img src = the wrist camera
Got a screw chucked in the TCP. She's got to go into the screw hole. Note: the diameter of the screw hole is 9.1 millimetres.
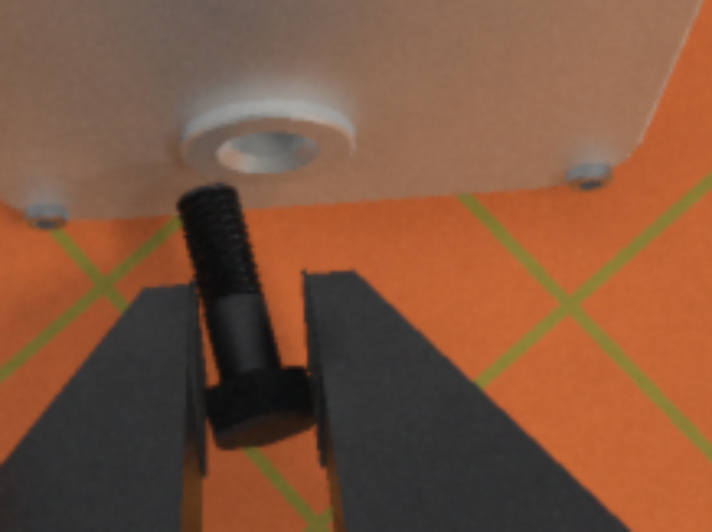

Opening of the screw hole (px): [268, 153]
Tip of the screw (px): [206, 197]
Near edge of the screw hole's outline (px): [268, 137]
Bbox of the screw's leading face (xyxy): [175, 182, 237, 211]
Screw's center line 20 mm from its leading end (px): [245, 351]
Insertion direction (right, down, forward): [-0.04, -0.99, 0.13]
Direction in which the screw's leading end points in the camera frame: [-0.24, -0.96, 0.15]
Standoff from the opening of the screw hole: 3 mm
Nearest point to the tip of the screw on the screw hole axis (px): [269, 180]
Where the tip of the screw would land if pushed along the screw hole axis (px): [205, 170]
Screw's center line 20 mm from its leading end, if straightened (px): [212, 357]

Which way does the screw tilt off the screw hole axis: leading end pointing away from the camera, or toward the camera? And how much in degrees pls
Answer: 2 degrees away

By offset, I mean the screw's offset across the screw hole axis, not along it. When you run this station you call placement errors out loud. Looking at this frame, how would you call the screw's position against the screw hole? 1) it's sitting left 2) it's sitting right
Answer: 1

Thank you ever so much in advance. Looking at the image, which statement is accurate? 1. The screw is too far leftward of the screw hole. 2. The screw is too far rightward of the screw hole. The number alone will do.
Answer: 1

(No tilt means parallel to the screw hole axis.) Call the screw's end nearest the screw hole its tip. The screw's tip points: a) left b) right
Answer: a

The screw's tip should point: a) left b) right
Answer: b

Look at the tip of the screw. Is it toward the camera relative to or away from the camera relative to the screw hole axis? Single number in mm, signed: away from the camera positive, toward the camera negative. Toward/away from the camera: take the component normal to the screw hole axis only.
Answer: 5

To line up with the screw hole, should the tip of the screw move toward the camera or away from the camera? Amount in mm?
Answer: 5 mm toward
